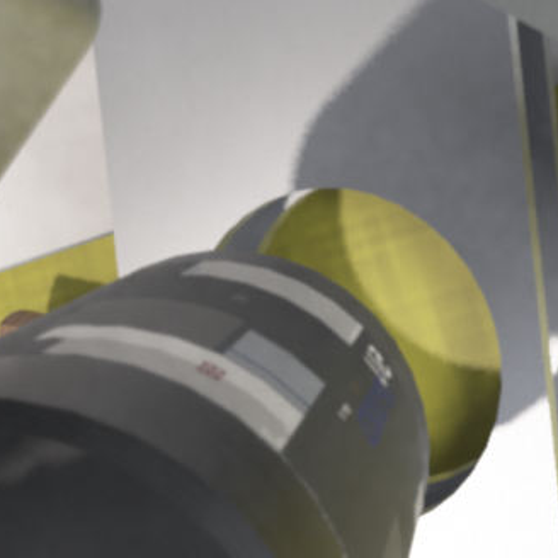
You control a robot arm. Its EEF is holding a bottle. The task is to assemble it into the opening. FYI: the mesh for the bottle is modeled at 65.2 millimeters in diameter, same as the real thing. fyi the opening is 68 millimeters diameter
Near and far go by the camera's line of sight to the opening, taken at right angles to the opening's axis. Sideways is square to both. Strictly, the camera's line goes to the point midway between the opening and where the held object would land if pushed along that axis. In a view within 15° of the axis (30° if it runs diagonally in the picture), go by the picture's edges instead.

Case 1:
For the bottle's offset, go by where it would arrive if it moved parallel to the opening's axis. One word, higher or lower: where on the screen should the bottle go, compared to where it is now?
higher
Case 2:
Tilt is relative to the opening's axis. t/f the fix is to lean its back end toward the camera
false
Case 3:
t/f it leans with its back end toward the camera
true
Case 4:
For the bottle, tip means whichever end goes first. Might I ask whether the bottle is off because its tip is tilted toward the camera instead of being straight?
No
